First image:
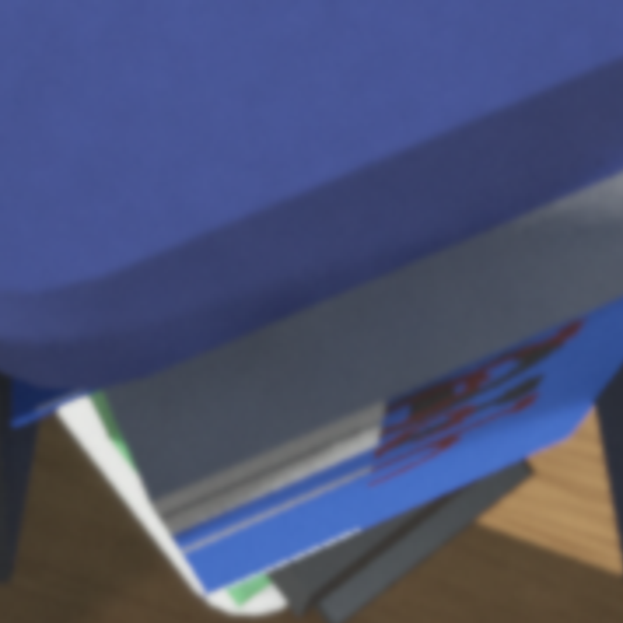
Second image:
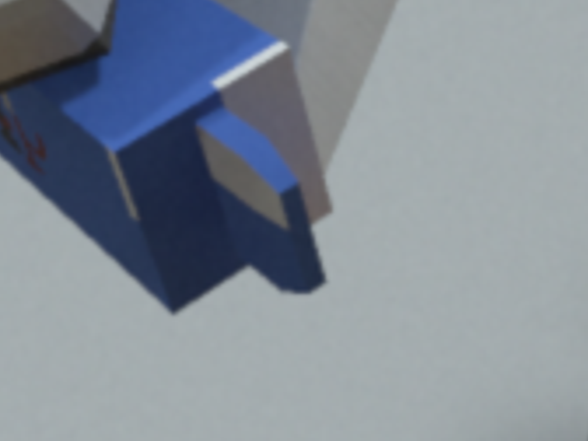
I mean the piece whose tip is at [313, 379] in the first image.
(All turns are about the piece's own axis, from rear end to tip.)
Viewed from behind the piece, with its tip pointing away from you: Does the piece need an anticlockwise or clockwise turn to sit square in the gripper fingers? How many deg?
Clockwise, 24°
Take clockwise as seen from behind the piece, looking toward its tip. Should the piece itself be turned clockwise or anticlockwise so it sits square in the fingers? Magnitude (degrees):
Clockwise, 24°
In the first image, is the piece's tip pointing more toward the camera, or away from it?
Away
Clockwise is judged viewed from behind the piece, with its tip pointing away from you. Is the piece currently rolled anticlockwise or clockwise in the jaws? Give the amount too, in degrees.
Anticlockwise, 24°
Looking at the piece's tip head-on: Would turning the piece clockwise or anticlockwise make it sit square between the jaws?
Anticlockwise
